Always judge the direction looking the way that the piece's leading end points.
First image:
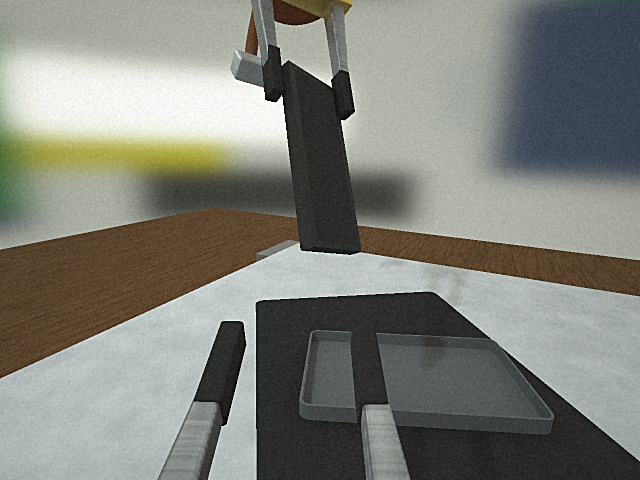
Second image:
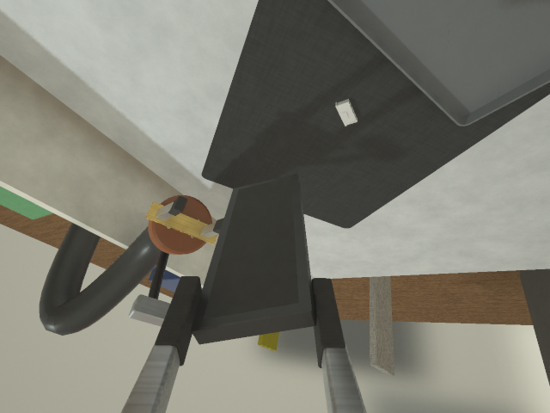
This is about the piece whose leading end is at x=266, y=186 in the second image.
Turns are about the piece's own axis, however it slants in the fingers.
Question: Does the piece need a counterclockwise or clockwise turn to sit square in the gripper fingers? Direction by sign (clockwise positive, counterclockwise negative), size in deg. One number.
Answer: +15.7
